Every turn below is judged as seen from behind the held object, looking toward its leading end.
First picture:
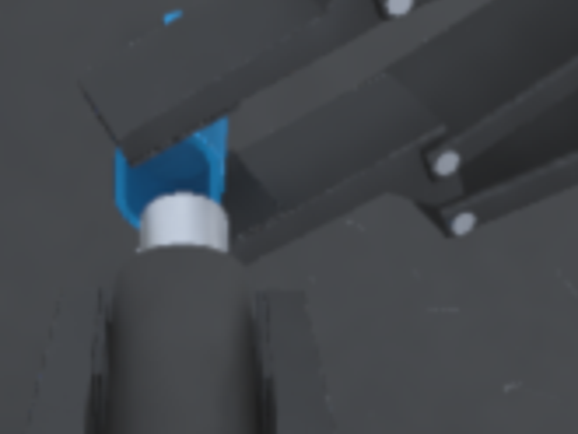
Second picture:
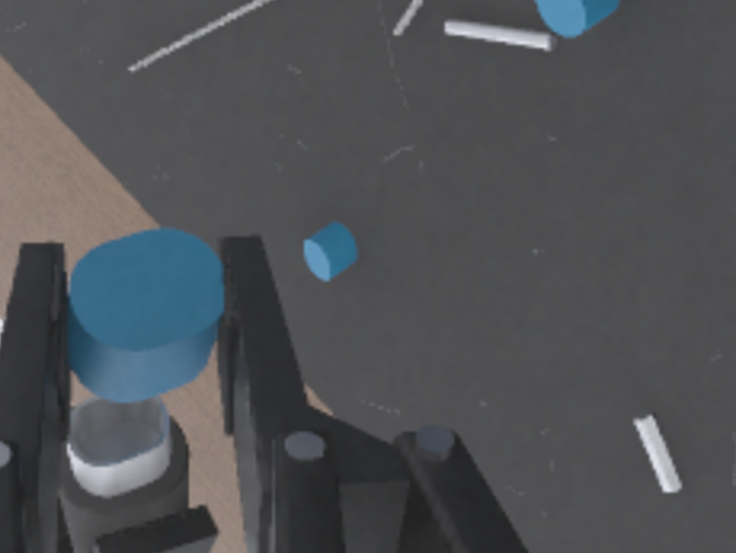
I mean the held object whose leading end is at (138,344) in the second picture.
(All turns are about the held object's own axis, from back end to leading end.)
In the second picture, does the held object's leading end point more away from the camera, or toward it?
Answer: Away
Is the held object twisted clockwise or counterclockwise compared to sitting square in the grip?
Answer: Counterclockwise
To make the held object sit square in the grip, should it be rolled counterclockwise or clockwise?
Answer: Clockwise
